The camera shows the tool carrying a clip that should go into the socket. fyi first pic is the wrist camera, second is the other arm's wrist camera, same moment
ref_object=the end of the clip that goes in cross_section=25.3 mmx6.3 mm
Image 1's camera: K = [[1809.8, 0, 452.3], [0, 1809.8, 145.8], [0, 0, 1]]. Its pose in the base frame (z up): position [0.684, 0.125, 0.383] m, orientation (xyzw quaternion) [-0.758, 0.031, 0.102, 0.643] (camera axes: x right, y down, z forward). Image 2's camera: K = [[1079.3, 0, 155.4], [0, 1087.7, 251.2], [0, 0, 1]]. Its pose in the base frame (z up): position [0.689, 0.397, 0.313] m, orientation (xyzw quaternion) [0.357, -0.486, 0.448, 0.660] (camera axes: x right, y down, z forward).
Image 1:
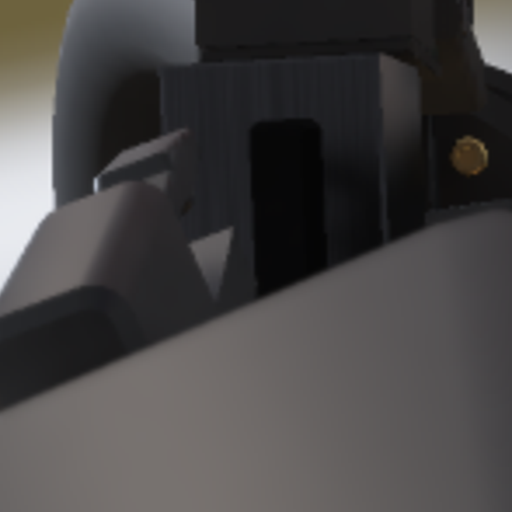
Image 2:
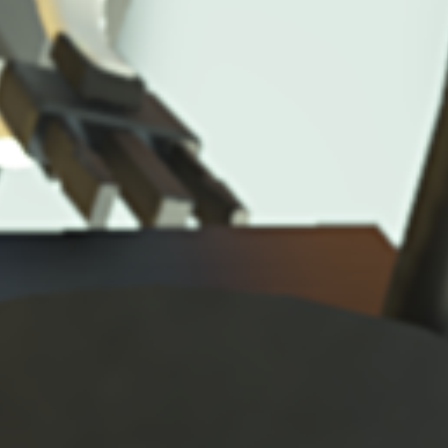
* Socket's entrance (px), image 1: [290, 252]
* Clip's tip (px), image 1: [209, 266]
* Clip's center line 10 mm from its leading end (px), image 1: [198, 309]
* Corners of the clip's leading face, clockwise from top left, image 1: [116, 154], [190, 125], [298, 375], [227, 402]
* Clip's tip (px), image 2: [172, 220]
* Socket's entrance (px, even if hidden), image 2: [192, 311]
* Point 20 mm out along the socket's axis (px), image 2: [177, 249]
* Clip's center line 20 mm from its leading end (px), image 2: [126, 162]
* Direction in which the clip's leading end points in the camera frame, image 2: [0.33, 0.45, -0.83]
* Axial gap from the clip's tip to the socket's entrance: 32 mm
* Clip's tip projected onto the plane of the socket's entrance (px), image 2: [194, 311]
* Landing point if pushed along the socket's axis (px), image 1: [290, 250]
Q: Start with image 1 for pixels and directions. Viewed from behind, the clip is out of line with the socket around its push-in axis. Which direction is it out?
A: Counterclockwise
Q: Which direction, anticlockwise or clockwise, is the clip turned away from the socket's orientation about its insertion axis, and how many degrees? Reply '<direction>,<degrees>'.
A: anticlockwise,18
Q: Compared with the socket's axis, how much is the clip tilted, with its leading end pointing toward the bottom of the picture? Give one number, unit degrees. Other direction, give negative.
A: -16
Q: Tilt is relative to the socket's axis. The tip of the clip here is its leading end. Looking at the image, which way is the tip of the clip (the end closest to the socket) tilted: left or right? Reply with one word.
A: left
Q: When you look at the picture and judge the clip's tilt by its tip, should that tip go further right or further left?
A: The tip should go further right.
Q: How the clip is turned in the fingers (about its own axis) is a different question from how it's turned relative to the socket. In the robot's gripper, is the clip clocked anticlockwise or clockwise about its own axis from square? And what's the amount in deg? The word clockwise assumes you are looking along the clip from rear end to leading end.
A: 3 deg clockwise
